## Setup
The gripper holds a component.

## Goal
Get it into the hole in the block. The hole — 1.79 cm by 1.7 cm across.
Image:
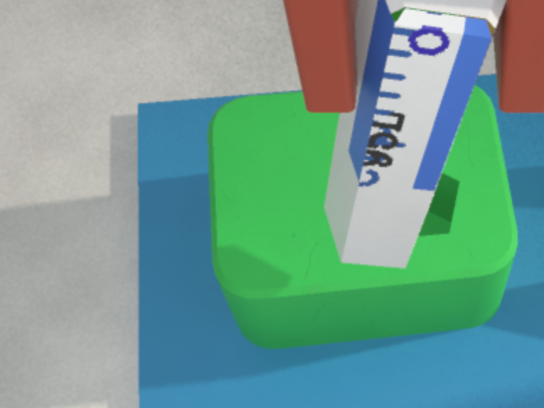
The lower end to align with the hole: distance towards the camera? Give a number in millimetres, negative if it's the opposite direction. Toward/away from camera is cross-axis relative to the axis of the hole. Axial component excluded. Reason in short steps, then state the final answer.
Lower end at [373, 230], hole at [413, 199]
Gap along the axis ≈ 12.5 mm
Pushed straight in, it lands at [375, 263]
Its miss has a component of 64.1 px towards the camera
Scale that way ≈ 4.96 px/mm
Offset = 64.1 / 4.96 = 12.9 mm
So: -12.9

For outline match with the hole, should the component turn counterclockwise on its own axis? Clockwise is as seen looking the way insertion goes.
yes

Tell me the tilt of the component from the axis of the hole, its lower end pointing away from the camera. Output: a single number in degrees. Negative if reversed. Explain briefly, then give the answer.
If it were straight, the component would be seen about 28° from end-on
It's seen about 30° from end-on
Its tail end leans 30 - 28 = 2° away from the camera, so its lower end points towards the camera
So: -2

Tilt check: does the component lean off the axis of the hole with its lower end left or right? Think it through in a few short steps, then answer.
Lower end at [373, 230]
50 mm back along its center line: [434, 13]
If it were straight, that would be at [365, 19]
The difference has a component of 68.8 px right
At about 8.95 px/mm, that's 68.8 / 8.95 = 7.7 mm
Its tail end leans asin(7.7 / 50) = 9° that way, so its lower end points left
So: left
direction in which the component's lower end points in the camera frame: [-0.19, 0.41, 0.89]
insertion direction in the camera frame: [-0.04, 0.39, 0.92]
